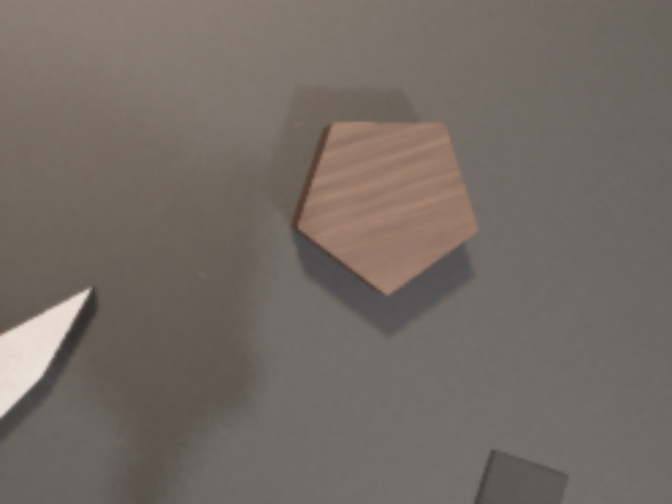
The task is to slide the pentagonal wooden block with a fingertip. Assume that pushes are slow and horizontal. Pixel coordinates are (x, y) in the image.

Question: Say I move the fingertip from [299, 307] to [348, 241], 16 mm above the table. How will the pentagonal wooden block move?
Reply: It slides along with almost no turn.
